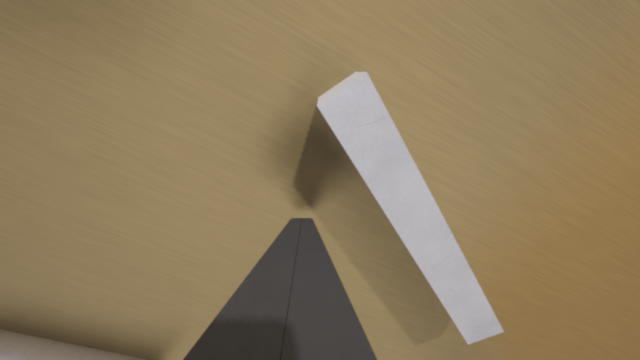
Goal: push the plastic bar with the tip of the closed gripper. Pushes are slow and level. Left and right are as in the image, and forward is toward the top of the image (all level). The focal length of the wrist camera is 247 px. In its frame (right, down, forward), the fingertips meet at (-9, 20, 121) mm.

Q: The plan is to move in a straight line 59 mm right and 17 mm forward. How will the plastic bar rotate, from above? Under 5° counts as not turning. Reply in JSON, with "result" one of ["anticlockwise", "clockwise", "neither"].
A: {"result": "clockwise"}

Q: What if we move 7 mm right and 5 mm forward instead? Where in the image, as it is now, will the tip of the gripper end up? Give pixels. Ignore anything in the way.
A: (316, 212)

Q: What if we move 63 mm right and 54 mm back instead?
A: (413, 301)

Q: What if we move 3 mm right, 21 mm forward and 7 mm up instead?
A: (305, 190)

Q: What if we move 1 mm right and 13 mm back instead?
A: (304, 243)
